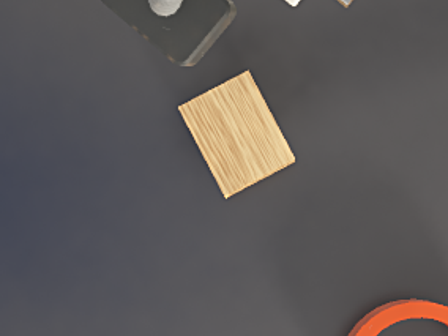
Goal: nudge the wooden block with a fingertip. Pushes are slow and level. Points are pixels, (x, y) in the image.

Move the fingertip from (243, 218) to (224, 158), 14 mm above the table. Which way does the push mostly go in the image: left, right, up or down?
up

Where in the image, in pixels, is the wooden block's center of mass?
(237, 134)

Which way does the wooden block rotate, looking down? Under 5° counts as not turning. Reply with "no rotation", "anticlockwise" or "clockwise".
clockwise
